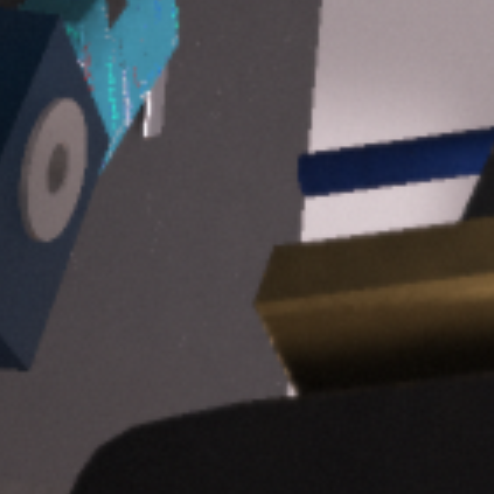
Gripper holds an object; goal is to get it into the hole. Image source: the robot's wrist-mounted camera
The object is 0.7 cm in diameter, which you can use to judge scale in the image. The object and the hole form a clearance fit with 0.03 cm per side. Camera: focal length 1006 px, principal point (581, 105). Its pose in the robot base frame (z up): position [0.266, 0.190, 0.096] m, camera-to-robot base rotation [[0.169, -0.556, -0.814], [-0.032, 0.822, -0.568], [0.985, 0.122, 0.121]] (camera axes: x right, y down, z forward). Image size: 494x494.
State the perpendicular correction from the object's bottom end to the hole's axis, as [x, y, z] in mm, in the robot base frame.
[1.9, 4.6, 0.0]

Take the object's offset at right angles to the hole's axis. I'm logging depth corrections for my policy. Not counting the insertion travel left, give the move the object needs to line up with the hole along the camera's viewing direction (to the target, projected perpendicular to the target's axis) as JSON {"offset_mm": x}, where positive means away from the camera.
{"offset_mm": -3.9}

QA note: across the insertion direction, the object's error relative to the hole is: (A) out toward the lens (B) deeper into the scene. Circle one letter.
B

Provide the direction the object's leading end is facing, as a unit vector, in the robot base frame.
[-0.31, 0.10, -0.95]

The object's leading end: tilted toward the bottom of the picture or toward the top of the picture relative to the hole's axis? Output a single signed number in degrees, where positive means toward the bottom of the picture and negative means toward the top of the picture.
13.7

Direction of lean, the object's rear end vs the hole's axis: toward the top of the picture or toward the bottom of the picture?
Up

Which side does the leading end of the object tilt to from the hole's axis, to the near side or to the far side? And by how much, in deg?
Far side, 13.0°

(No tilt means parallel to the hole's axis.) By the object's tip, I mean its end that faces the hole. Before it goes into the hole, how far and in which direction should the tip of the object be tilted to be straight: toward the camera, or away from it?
13.0° toward the camera

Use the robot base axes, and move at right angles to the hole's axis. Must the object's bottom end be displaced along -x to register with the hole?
No

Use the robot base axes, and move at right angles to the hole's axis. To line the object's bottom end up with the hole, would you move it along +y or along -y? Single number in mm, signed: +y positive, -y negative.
4.6

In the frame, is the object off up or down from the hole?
up

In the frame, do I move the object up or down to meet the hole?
down
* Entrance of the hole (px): (59, 169)
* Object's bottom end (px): (305, 175)
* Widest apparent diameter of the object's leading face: 45 px
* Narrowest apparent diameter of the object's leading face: 16 px
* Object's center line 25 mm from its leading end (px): (463, 153)
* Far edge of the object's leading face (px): (313, 175)
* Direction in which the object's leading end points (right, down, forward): [-0.99, 0.14, 0.08]
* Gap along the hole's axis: 34.5 mm
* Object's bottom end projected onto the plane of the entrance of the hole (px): (72, 149)
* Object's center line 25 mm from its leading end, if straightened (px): (467, 193)
